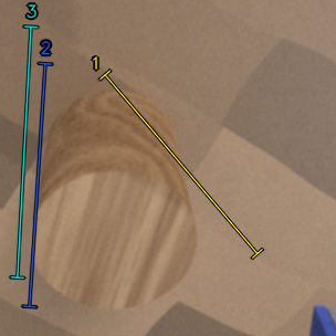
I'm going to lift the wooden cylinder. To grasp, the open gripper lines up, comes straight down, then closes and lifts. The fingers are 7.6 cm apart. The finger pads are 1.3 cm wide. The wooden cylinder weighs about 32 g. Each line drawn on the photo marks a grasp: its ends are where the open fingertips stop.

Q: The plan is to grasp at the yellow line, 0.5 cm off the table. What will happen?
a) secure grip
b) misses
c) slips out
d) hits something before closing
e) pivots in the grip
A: c
